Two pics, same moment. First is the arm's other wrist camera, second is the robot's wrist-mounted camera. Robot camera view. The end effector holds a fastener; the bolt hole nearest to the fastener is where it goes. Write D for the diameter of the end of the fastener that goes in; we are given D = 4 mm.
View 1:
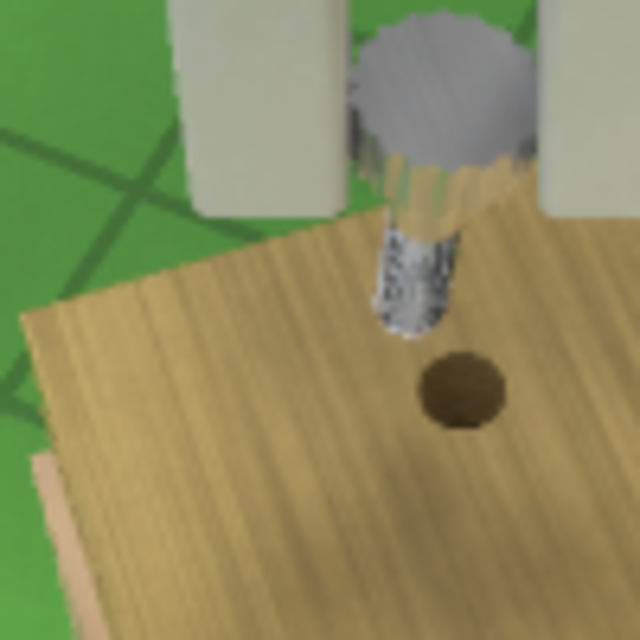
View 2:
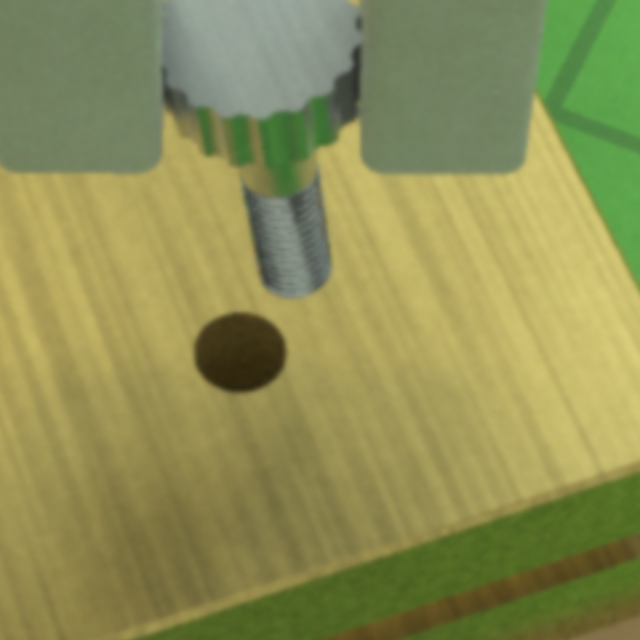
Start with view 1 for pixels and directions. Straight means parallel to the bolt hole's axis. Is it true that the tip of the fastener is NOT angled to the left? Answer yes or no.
no
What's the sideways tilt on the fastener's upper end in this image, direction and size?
Right, 6°
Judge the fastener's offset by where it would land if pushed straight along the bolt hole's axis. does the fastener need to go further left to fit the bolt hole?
no
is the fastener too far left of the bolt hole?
yes
